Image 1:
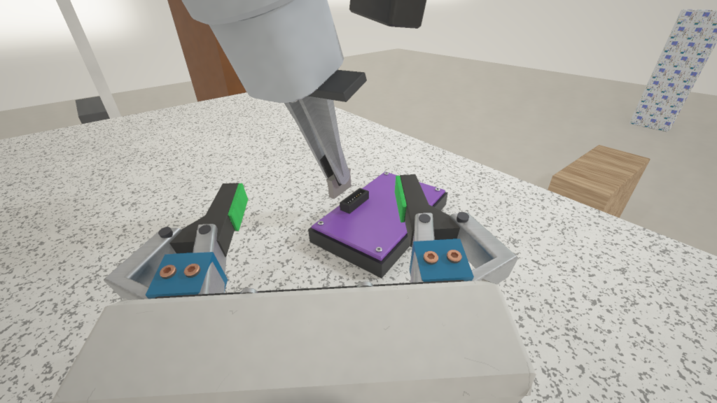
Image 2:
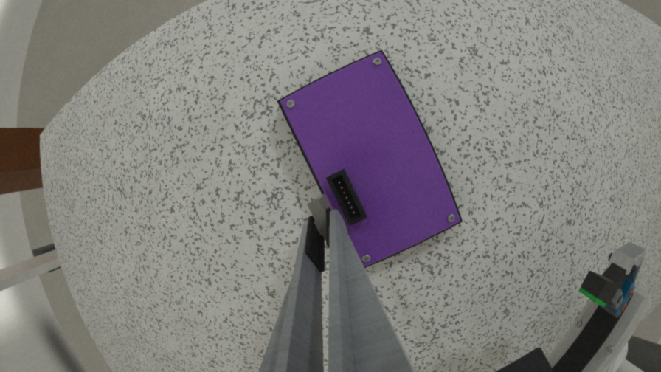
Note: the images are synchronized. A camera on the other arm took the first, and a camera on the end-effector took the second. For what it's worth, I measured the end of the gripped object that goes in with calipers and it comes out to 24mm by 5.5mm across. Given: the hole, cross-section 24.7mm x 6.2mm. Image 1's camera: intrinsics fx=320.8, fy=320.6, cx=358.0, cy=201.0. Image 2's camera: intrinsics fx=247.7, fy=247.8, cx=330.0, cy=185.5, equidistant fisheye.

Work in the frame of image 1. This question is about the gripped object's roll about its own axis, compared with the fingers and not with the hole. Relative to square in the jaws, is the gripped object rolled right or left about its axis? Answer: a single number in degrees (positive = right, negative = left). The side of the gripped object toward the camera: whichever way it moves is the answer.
0
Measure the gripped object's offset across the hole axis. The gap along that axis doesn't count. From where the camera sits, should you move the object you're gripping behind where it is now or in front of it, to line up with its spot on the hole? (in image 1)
In front
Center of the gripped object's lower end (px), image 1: (340, 191)
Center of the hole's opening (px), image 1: (354, 196)
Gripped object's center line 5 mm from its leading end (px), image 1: (340, 187)
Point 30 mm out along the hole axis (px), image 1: (353, 165)
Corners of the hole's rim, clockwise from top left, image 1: (342, 201), (360, 189), (365, 191), (348, 204)
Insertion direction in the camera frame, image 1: [0.02, 0.83, 0.55]
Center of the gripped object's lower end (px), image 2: (330, 215)
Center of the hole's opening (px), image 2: (346, 198)
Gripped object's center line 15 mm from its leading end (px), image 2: (325, 224)
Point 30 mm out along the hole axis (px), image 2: (342, 209)
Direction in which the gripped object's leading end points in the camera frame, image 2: [0.13, -0.14, 0.98]
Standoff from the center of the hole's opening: 3 mm
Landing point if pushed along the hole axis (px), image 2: (330, 214)
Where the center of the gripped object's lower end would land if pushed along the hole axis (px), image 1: (340, 194)
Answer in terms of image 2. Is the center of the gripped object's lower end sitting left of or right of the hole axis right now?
Left
